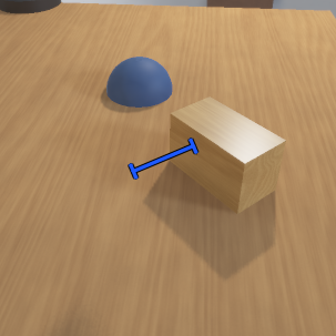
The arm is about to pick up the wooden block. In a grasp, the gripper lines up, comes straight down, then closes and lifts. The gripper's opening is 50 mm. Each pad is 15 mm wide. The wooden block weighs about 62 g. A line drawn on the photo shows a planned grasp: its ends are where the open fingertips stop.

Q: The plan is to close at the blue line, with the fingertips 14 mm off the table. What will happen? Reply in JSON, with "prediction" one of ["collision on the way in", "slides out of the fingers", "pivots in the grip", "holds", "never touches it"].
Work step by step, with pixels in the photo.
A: Open fingertips: (133, 171) and (193, 146)
Way in: a finger hits the wooden block at (196, 109).
Answer: {"prediction": "collision on the way in"}
